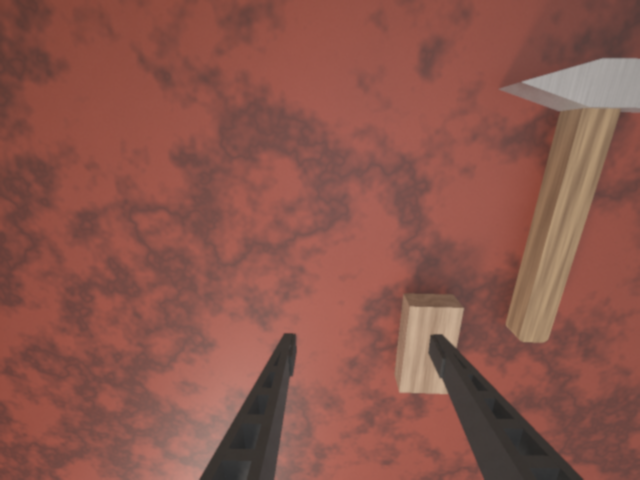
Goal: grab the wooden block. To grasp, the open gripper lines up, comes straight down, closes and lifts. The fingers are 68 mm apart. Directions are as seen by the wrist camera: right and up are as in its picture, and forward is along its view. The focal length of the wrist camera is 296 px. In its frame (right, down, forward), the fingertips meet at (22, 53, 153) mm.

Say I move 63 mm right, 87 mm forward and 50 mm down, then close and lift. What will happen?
It's held firmly, and lifts cleanly.

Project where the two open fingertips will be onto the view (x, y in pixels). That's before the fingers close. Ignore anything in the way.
(382, 366) and (467, 367)

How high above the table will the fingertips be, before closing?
8 mm
